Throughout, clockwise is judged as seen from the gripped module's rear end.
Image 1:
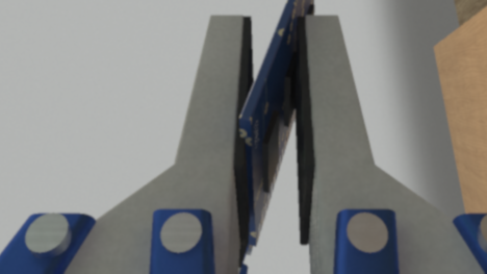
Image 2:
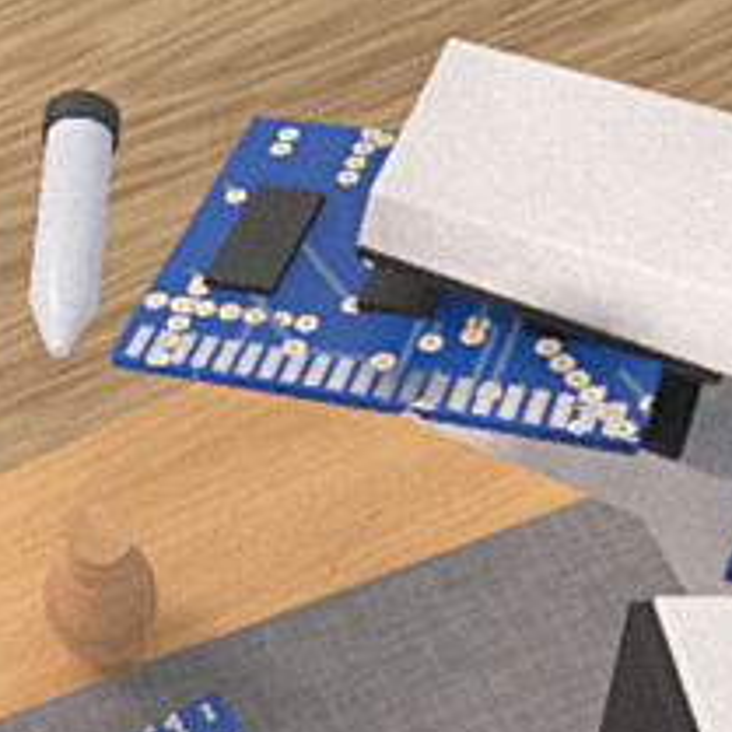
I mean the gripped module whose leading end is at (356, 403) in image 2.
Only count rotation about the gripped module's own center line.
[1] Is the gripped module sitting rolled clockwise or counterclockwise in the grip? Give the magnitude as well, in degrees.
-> Clockwise, 15°

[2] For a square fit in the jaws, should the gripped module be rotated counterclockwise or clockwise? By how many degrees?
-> Counterclockwise, 15°

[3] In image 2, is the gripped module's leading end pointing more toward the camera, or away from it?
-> Toward
